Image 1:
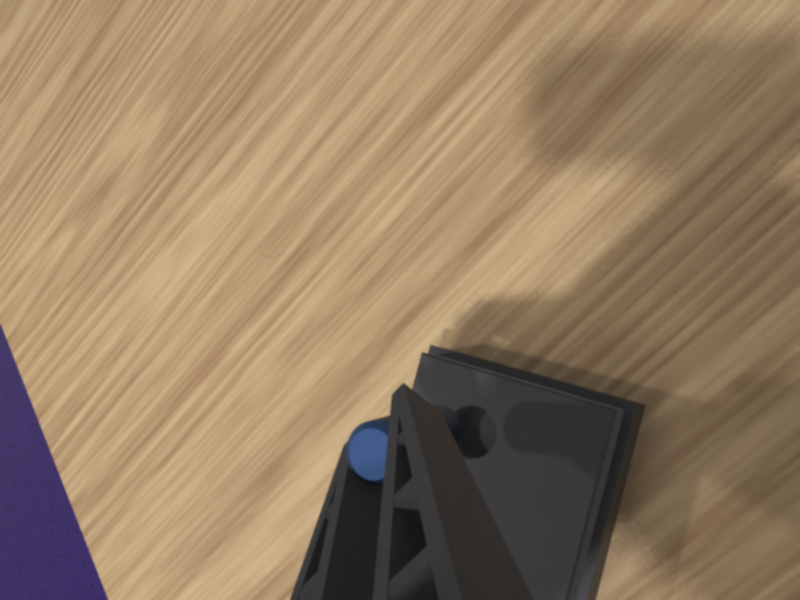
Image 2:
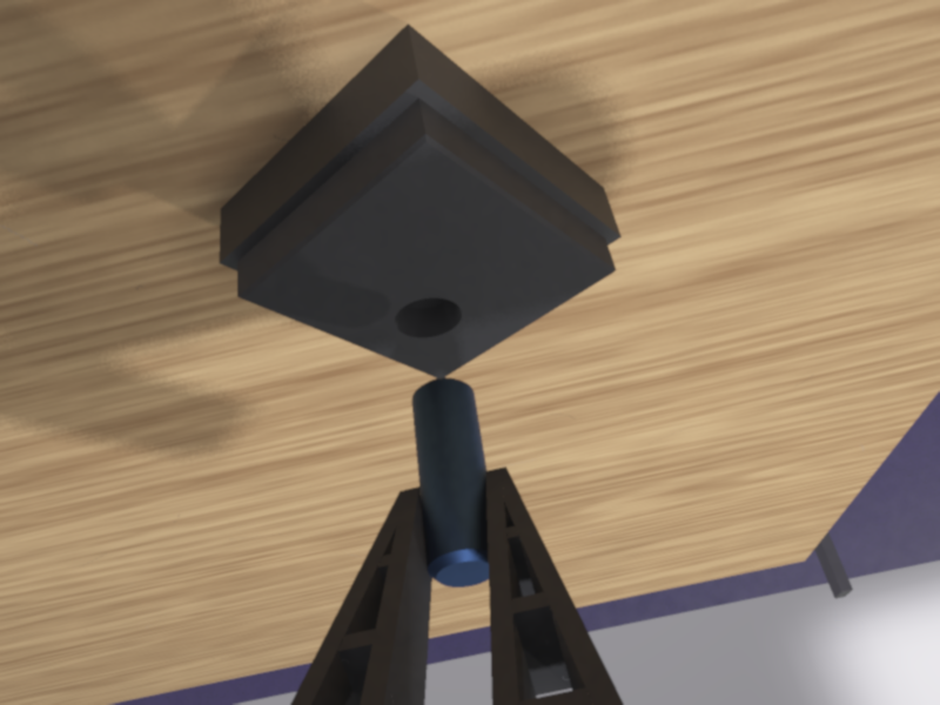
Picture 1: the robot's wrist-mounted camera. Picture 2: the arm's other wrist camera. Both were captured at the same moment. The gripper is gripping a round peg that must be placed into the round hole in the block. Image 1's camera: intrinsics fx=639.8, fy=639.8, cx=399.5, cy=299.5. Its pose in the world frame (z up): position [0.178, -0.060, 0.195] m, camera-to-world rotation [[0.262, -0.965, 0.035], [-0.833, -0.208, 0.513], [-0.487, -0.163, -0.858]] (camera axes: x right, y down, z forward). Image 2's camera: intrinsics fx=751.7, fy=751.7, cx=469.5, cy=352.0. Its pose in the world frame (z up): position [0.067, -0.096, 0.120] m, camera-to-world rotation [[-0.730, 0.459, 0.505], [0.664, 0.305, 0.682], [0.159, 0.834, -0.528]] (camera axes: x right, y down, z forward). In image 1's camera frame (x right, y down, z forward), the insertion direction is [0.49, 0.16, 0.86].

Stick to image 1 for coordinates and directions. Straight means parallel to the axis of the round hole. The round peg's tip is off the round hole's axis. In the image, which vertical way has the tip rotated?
Up

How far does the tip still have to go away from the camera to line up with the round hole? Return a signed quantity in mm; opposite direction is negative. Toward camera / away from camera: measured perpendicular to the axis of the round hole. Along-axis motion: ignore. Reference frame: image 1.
-1.1

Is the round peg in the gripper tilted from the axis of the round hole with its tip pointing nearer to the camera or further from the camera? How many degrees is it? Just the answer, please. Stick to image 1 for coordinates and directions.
6° further

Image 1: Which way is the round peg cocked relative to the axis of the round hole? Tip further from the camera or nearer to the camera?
further

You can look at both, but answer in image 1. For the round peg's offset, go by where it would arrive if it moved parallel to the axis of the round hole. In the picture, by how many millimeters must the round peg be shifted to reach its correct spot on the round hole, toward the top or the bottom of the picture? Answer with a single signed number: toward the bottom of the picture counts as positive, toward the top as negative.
+1.0 mm
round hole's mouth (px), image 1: (471, 432)
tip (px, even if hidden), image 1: (439, 428)
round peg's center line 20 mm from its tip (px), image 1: (409, 439)
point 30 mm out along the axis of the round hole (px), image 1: (422, 433)
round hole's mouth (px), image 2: (428, 318)
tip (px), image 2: (442, 393)
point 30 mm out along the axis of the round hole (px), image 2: (448, 440)
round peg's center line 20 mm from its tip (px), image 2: (453, 474)
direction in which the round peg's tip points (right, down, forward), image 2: [-0.12, -0.75, 0.65]
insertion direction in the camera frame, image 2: [-0.16, -0.83, 0.53]
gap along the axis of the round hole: 18.2 mm
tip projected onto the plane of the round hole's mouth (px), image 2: (431, 322)
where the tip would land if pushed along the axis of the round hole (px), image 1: (467, 428)
